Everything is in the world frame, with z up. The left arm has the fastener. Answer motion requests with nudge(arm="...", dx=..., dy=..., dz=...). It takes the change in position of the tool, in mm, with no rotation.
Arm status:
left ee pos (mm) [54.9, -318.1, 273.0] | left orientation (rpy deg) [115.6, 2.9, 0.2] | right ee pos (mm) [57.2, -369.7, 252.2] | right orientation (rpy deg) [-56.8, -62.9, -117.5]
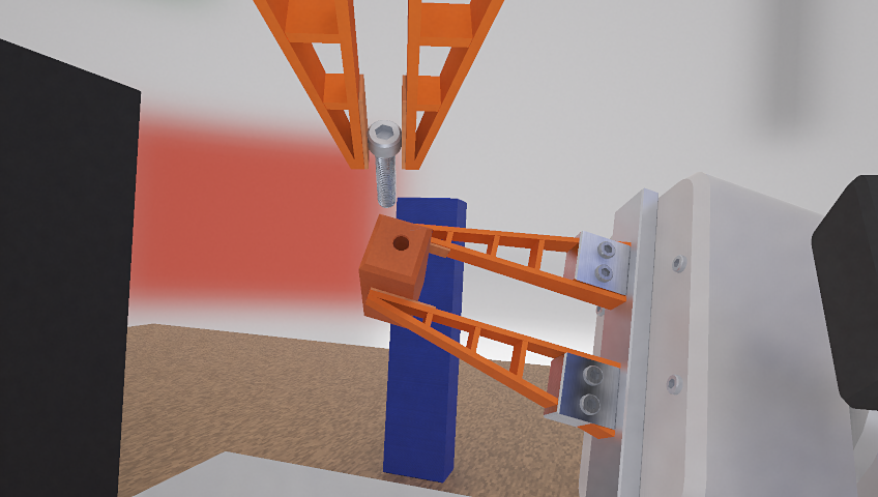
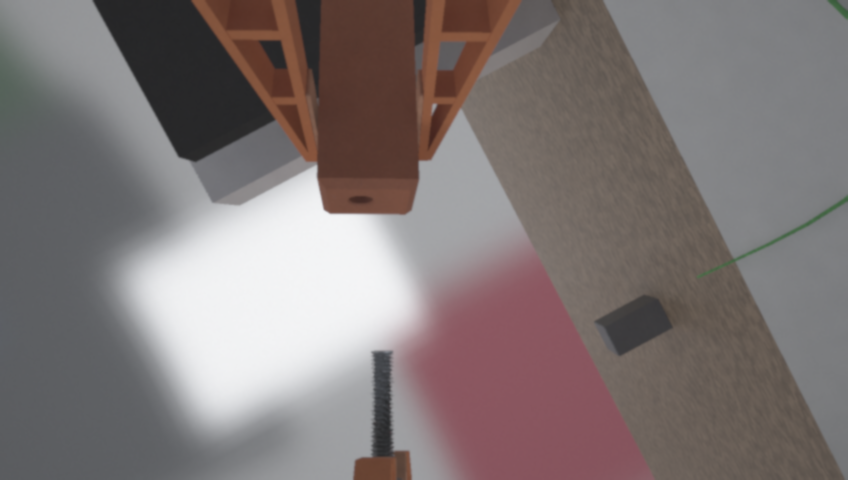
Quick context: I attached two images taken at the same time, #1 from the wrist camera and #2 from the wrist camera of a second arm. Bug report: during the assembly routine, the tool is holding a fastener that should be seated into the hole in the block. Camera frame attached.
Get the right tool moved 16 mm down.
nudge(arm="right", dx=0.0, dy=0.0, dz=-16.0)
